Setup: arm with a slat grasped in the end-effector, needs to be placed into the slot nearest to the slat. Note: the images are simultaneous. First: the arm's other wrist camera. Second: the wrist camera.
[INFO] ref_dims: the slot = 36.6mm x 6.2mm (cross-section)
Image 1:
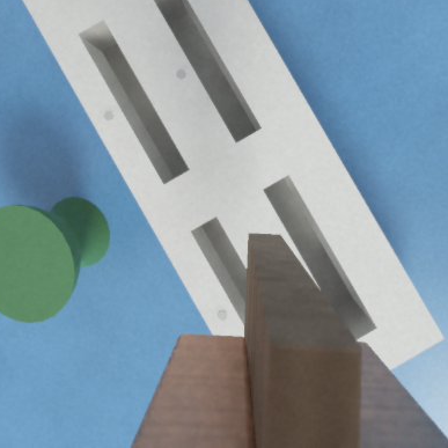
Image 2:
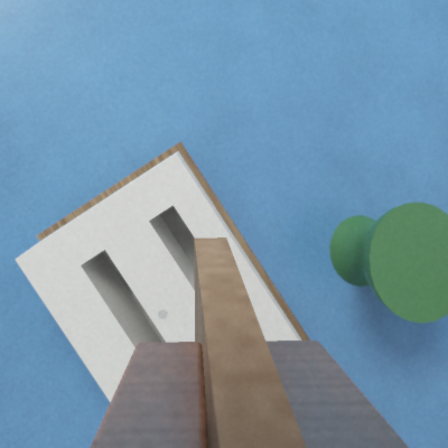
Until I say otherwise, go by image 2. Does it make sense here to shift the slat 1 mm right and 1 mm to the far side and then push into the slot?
No. That move goes the wrong way. Swing the slat's tail end 4° to the near side, pivoting on its leading end. Roll it 33° counterclockwise, as seen from its tail end. Move the slat 1 mm right and 1 mm to the near side. Then push it straight in.
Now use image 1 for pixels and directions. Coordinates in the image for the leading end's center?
[259, 353]
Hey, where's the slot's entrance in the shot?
[247, 300]
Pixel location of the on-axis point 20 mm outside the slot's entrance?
[252, 344]
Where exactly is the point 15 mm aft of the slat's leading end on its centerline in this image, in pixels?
[266, 406]
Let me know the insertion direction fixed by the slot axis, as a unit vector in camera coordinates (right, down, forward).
[0.00, 0.02, 1.00]
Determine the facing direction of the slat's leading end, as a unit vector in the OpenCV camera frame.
[0.02, 0.09, 1.00]
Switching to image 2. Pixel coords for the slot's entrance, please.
[207, 284]
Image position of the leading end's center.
[210, 349]
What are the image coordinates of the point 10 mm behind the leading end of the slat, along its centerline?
[216, 392]
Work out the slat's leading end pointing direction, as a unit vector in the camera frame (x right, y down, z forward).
[-0.03, -0.08, 1.00]
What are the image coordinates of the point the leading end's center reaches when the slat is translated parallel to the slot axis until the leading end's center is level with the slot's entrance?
[204, 289]
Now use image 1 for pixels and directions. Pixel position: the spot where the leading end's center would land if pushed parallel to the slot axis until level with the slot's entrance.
[251, 294]
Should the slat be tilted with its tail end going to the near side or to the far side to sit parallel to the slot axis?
far side
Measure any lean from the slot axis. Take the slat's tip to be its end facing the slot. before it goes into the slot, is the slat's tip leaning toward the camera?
no
